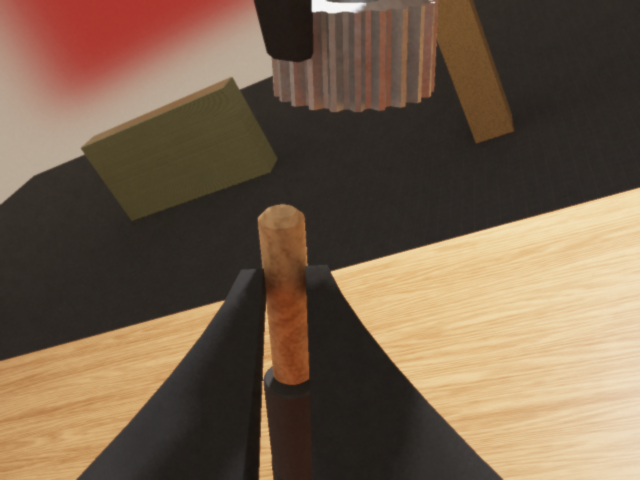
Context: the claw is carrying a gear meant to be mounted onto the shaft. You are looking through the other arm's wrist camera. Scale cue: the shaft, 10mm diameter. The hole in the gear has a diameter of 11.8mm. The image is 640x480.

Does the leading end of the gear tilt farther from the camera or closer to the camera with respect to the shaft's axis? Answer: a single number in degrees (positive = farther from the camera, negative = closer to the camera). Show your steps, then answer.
Leading end at (353, 89)
10 mm back along its center line: (353, 43)
If it were straight, that would be at (352, 43)
The difference has a component of 0.0 px farther from the camera
At about 0.96 px/mm, that's 0.0 / 0.96 = 0.0 mm
Its rear end leans asin(0.0 / 10) = 0° that way
Answer: 0

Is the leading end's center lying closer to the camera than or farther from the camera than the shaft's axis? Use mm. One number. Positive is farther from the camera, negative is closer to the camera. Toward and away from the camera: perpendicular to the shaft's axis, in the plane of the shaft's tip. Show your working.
Leading end at (353, 89), shaft at (280, 211)
Gap along the axis ≈ 20.6 mm
Pushed straight on, it lands at (355, 173)
Its miss has a component of 33.8 px farther from the camera
Scale that way ≈ 1.78 px/mm
Offset = 33.8 / 1.78 = 19.0 mm
Answer: +19.0

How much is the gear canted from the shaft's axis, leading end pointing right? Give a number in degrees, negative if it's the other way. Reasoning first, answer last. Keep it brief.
Leading end at (353, 89)
10 mm back along its center line: (353, 43)
If it were straight, that would be at (352, 43)
The difference has a component of 0.5 px right
At about 4.58 px/mm, that's 0.5 / 4.58 = 0.1 mm
Its rear end leans asin(0.1 / 10) = 1° that way, so its leading end points left
Answer: -1

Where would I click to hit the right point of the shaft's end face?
(296, 210)

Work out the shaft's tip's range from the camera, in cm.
13.6 cm

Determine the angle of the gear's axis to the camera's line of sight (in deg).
75

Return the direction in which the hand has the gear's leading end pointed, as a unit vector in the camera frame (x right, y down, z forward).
[0.03, 0.89, 0.46]
